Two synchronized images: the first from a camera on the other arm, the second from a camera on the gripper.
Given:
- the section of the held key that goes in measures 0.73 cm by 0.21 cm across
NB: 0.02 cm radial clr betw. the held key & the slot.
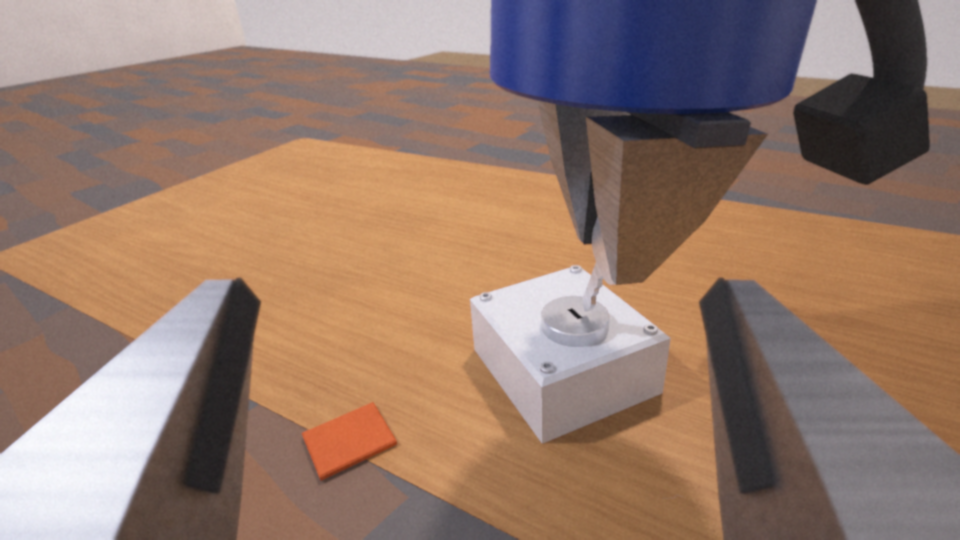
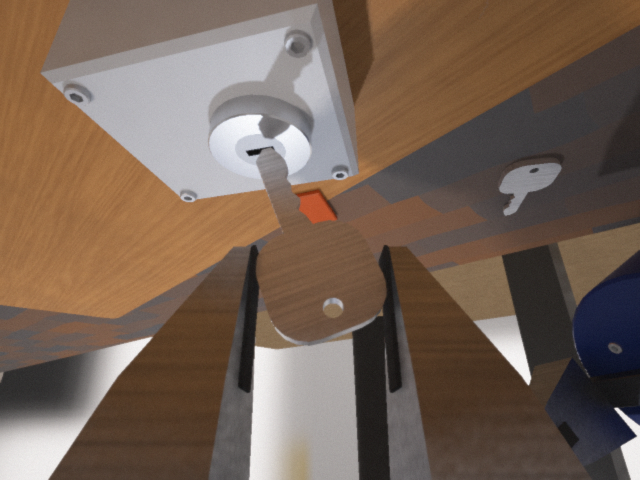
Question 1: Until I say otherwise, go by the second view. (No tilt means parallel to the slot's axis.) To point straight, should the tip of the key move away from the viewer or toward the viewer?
toward
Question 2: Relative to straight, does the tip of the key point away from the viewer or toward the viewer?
away
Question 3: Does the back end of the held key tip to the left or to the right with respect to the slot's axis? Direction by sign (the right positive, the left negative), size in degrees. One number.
19
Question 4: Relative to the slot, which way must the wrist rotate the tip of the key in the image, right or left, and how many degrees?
Right, 19 degrees
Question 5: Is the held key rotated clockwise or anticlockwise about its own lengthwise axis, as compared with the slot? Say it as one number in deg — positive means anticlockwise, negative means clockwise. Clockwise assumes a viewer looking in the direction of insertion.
-13
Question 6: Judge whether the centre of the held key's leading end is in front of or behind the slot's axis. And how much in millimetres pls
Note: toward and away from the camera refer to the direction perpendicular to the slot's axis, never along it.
4.1 mm in front
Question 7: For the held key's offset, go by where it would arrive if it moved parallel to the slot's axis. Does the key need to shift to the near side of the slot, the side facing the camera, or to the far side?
far
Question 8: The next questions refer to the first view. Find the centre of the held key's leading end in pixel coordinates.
(586, 309)
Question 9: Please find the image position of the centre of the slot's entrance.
(574, 313)
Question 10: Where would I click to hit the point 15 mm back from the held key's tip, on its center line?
(595, 285)
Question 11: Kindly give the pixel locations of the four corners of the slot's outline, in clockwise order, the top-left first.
(567, 309), (572, 308), (583, 317), (577, 319)
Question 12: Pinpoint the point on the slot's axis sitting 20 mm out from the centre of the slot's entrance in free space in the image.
(576, 270)
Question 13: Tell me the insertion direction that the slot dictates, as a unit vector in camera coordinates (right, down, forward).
[0.06, 0.86, 0.51]
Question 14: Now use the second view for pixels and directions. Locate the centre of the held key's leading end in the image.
(267, 151)
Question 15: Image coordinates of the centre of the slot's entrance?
(260, 151)
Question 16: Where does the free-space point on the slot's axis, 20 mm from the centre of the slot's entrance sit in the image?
(256, 218)
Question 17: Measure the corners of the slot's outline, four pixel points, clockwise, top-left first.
(245, 150), (272, 145), (276, 151), (248, 156)
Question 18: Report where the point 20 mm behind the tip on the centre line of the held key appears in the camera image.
(292, 213)
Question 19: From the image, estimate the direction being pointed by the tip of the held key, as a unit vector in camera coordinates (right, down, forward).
[-0.36, -0.81, 0.46]
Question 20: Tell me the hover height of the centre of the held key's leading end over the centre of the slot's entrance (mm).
3.1
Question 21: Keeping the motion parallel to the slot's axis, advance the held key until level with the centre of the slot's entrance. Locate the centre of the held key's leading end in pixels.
(267, 141)
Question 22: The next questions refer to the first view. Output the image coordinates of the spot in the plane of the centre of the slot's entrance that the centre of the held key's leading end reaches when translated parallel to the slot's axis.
(585, 315)
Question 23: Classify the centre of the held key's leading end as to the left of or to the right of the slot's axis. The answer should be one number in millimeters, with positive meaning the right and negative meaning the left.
4.3
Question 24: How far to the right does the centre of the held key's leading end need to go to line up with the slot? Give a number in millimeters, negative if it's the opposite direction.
-4.3
